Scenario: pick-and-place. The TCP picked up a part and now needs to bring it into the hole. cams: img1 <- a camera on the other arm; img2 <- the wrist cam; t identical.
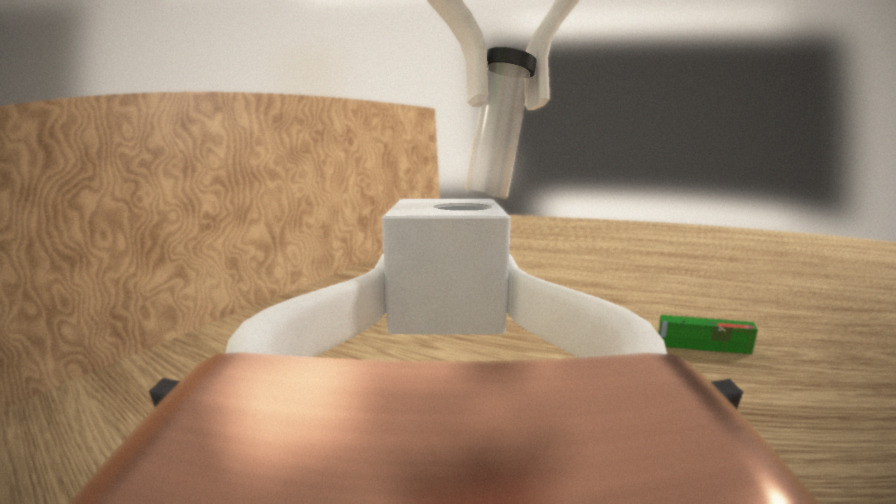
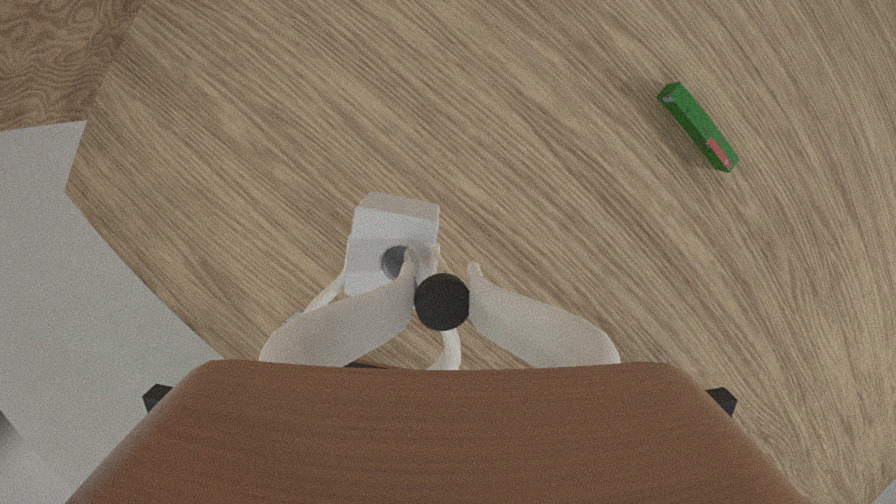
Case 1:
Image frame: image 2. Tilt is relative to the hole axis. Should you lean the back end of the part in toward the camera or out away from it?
away

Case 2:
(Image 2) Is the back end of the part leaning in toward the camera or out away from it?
toward

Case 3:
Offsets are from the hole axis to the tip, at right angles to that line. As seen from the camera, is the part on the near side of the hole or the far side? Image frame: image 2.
near

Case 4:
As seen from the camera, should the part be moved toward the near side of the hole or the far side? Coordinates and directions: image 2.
far

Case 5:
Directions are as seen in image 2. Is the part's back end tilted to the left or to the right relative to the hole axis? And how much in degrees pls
Right, 10°

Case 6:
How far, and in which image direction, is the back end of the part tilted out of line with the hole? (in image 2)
10° to the right
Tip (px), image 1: [485, 195]
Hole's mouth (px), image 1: [462, 206]
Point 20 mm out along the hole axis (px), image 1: [463, 148]
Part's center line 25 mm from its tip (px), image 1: [498, 127]
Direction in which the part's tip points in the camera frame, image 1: [-0.18, 0.97, 0.17]
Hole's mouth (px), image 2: [400, 265]
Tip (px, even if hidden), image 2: [420, 256]
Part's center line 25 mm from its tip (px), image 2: [430, 276]
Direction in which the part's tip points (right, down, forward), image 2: [-0.21, -0.29, 0.93]
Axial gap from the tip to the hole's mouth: 3.3 mm
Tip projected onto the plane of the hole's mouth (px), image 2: [421, 254]
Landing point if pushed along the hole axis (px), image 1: [485, 204]
